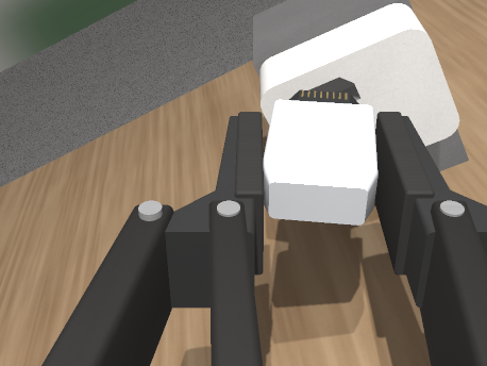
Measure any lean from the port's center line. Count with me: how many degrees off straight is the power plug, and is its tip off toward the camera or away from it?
2 degrees, toward the camera.

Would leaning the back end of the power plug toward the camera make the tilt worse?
No

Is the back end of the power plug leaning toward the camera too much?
No

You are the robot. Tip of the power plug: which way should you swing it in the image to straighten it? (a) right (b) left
b

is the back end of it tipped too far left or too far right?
left

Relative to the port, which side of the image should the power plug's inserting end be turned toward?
Left

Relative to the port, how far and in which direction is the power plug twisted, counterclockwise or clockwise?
It's twisted 26° clockwise.

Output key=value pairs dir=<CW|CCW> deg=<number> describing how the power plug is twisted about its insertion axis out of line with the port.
dir=CW deg=26
